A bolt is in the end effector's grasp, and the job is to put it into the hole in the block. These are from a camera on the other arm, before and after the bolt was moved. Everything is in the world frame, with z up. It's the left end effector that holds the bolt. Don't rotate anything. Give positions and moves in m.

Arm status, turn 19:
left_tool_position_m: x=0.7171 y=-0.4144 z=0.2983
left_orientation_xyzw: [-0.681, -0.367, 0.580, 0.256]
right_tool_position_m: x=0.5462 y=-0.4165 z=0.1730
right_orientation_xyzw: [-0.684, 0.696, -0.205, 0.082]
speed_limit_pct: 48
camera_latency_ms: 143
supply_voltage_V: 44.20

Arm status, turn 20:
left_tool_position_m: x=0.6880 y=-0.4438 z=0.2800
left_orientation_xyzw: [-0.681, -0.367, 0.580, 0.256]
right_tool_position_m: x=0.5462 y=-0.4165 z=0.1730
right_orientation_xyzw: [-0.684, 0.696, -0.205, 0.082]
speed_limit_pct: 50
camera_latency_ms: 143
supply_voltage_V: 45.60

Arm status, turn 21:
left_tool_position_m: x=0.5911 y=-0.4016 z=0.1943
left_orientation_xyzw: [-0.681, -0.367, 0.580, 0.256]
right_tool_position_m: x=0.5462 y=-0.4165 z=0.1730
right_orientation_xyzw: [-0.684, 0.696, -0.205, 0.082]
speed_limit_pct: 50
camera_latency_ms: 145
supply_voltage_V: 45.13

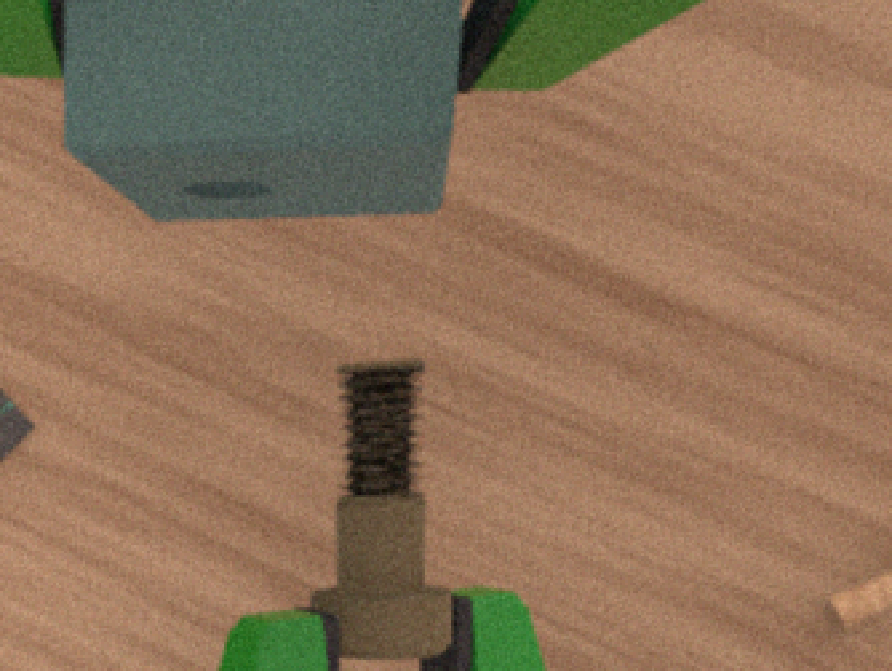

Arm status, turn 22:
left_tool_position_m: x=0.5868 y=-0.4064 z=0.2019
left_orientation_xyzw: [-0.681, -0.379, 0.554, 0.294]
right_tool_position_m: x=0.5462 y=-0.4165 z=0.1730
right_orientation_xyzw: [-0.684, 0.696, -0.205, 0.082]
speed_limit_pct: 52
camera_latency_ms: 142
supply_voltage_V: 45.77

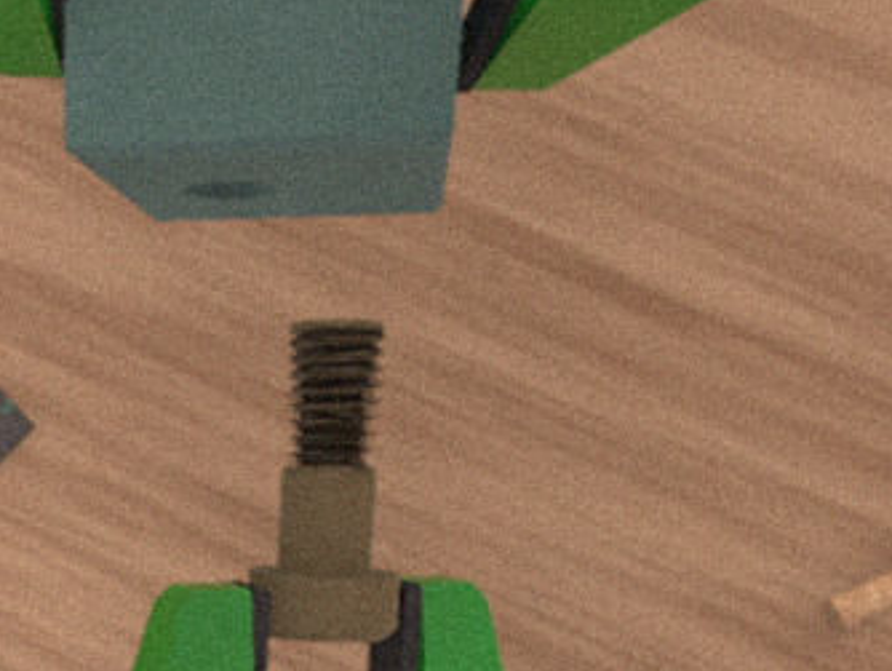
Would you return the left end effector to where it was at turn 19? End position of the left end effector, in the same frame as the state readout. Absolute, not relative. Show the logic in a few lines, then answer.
Now at x=0.5868 y=-0.4064 z=0.2019
Move by x=0.1303 y=-0.0080 z=0.0964
x: 0.5868 + 0.1303 = 0.7171
y: -0.4064 - 0.0080 = -0.4144
z: 0.2019 + 0.0964 = 0.2983
=> x=0.7171 y=-0.4144 z=0.2983
